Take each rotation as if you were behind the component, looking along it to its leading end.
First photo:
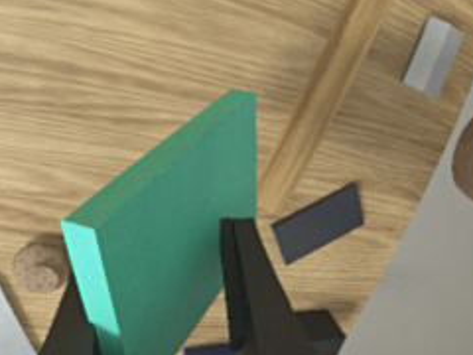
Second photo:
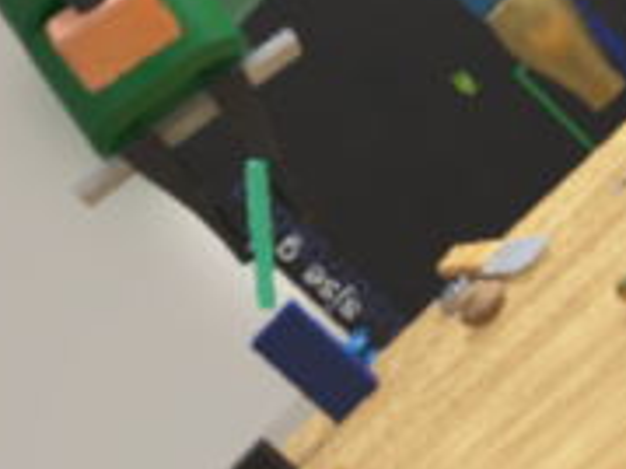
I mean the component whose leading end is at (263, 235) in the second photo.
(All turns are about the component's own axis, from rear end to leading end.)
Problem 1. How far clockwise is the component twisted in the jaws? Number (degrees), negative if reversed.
-31.8
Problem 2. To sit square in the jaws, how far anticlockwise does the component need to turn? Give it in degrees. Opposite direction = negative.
-31.8
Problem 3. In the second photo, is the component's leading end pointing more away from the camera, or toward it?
Toward
